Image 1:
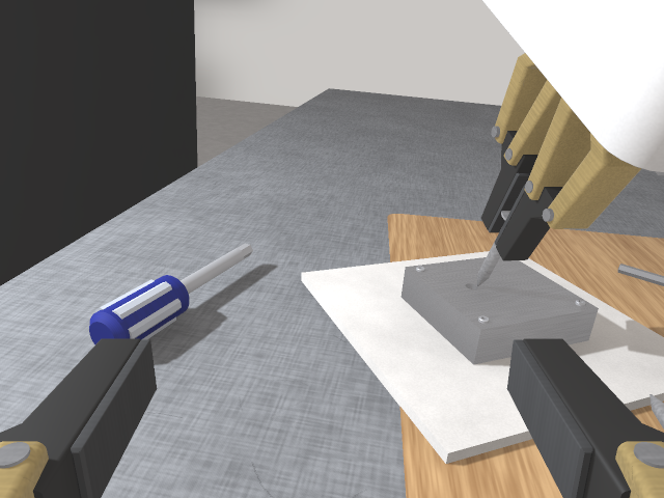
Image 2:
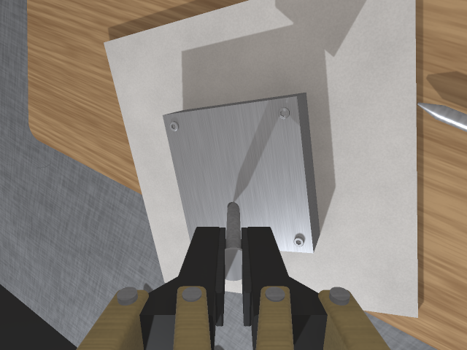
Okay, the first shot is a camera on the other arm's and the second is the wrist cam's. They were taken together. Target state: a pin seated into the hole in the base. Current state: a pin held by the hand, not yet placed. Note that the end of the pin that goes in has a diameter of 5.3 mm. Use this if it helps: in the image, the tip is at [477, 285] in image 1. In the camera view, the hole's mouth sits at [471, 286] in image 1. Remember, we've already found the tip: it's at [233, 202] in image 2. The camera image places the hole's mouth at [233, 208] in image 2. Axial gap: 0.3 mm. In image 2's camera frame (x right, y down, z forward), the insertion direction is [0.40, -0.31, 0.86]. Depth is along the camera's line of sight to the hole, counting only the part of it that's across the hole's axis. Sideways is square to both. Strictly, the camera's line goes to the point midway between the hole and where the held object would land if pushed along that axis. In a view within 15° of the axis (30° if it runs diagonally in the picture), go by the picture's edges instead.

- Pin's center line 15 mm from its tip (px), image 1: [489, 265]
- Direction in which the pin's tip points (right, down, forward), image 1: [-0.15, 0.68, 0.72]
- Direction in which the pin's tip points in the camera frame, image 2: [0.00, -0.34, 0.94]
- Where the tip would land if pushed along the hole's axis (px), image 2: [233, 202]
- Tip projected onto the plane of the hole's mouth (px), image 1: [477, 286]
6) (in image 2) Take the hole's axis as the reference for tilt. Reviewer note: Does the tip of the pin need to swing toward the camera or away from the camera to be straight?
The tip needs to swing 15° toward the camera.
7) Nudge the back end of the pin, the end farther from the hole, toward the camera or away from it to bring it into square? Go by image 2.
Away from it
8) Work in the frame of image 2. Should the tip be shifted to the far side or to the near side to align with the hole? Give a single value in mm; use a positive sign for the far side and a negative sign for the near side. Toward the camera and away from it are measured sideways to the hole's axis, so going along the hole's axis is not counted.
+2.5
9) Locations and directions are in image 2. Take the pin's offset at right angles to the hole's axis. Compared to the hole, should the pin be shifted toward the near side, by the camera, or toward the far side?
Toward the far side, 2.5 mm.
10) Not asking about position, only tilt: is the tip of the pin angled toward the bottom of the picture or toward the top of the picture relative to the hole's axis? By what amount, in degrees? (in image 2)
18° up
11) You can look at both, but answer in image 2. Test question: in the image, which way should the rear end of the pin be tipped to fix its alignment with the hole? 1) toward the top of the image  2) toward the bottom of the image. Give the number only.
1
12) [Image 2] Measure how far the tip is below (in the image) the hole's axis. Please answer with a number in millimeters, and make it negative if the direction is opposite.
-1.8
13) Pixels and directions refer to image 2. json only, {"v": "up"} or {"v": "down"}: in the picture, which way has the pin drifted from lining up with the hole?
{"v": "up"}
